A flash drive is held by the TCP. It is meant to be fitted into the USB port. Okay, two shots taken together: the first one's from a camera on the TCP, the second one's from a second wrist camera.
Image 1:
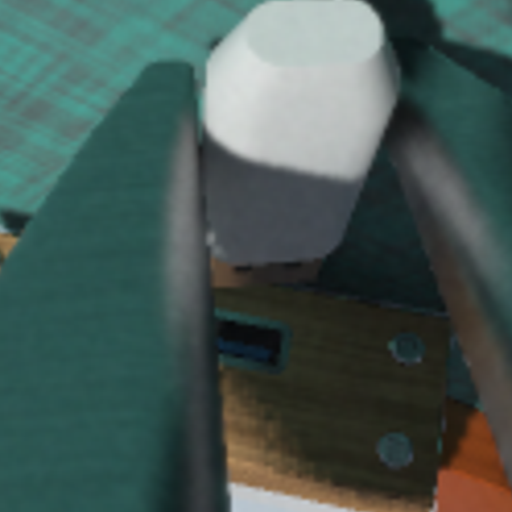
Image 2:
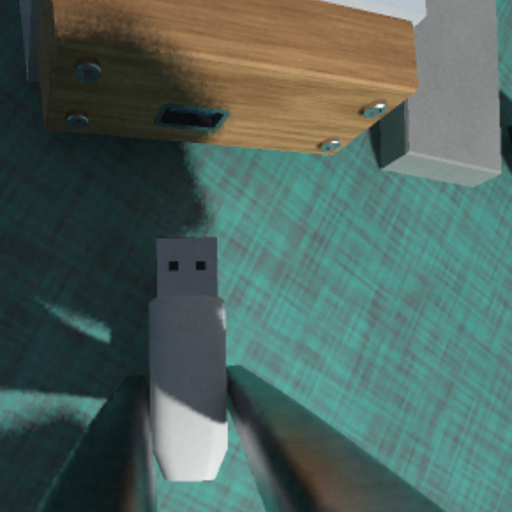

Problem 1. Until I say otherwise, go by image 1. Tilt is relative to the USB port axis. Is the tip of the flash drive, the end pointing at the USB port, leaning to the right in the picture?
No
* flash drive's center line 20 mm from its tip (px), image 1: (277, 190)
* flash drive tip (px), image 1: (260, 266)
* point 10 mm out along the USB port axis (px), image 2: (196, 168)
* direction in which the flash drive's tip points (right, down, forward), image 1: [-0.05, 0.51, 0.86]
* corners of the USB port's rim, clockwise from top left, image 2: (166, 107), (224, 113), (214, 128), (158, 122)
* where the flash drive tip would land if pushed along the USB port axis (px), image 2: (173, 120)
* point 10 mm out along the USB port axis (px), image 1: (232, 313)
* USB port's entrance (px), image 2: (191, 118)

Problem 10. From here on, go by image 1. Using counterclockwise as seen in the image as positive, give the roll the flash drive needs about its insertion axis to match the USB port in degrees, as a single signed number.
-18

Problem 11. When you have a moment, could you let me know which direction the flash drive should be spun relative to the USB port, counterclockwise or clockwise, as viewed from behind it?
Clockwise
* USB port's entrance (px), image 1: (235, 339)
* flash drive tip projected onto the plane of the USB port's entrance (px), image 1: (262, 334)
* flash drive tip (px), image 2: (185, 240)

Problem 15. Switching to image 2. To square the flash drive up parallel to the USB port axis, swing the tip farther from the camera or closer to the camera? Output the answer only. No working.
closer
